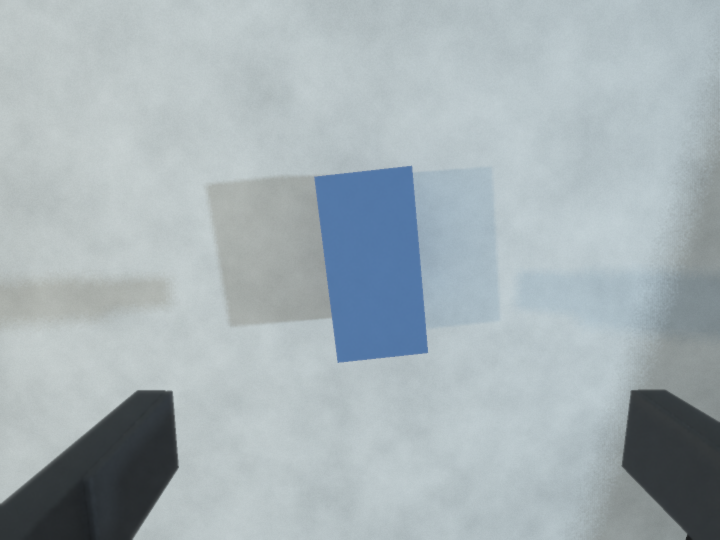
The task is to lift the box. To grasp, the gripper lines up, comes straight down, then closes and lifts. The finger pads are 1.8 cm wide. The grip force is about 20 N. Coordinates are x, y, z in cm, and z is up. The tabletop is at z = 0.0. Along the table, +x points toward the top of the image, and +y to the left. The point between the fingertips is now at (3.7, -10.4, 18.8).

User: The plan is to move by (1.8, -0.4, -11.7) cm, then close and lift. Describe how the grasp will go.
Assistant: It's held firmly, and lifts cleanly.

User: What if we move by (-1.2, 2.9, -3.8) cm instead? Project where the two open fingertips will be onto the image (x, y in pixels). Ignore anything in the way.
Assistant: (134, 398) and (449, 398)

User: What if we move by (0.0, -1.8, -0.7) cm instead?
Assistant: (267, 412) and (683, 411)
